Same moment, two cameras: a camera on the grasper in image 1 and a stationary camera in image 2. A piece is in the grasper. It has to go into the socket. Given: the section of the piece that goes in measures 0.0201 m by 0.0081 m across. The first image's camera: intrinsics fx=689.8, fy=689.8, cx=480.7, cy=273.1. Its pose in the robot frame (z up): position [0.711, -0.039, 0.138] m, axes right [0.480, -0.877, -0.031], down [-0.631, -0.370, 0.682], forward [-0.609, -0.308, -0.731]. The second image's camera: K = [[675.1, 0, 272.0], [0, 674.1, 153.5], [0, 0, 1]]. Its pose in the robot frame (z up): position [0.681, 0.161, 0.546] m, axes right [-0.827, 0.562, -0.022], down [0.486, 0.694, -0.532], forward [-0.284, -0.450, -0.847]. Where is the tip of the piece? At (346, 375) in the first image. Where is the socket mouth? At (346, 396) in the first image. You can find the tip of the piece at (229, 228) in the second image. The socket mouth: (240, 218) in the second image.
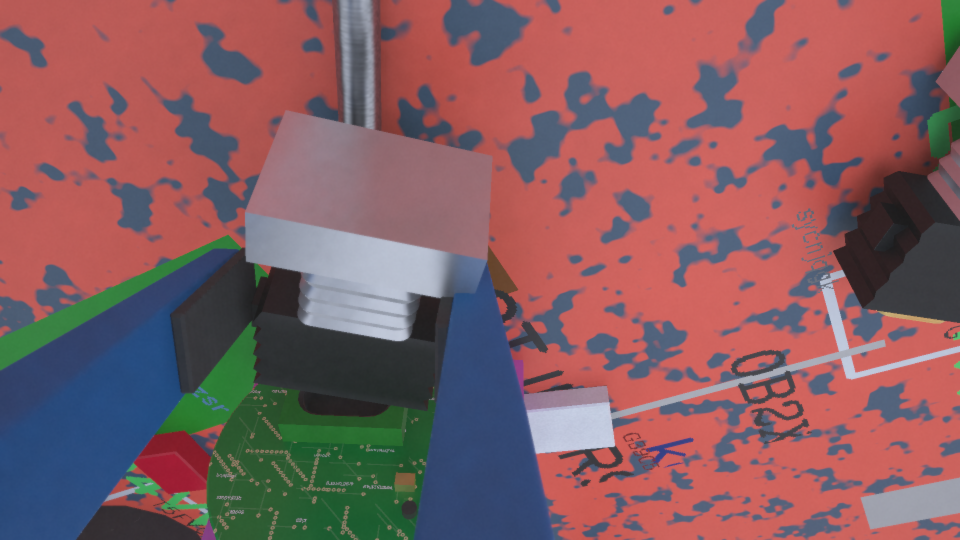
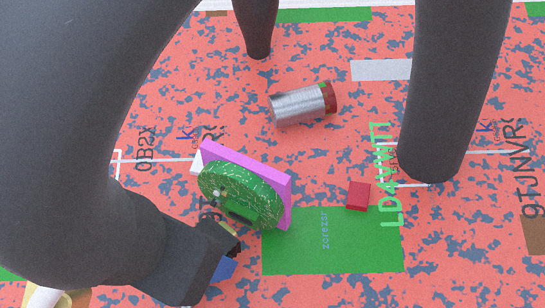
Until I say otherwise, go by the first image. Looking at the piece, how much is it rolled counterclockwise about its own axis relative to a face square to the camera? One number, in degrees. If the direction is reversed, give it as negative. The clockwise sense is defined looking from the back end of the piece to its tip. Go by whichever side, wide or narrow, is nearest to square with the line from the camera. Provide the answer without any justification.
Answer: -1.4
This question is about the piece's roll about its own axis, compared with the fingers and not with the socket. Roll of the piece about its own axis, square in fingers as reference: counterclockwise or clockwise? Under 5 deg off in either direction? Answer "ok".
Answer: ok
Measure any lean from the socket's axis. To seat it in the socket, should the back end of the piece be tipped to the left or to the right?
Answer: left
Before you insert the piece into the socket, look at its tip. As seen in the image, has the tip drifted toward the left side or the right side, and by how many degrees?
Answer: The left side, 10.4 degrees
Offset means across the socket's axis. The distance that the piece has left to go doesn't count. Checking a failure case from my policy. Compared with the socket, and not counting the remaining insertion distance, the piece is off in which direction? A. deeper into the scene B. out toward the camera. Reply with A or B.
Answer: B
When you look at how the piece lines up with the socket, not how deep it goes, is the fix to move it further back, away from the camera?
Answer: Yes
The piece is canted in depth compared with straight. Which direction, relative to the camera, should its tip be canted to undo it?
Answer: Toward the camera
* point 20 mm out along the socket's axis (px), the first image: (336, 344)
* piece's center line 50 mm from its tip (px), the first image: (372, 229)
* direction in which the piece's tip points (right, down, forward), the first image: [-0.24, 0.65, 0.73]
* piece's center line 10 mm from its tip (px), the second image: (220, 236)
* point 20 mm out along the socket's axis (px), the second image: (228, 237)
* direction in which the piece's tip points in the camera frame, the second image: [0.65, -0.60, 0.46]
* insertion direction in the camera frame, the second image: [0.48, -0.75, 0.46]
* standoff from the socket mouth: 13.9 mm
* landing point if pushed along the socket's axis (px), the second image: (237, 215)
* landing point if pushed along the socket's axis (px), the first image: (352, 410)
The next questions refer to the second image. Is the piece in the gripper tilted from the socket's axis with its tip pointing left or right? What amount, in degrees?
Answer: right, 13.4 deg
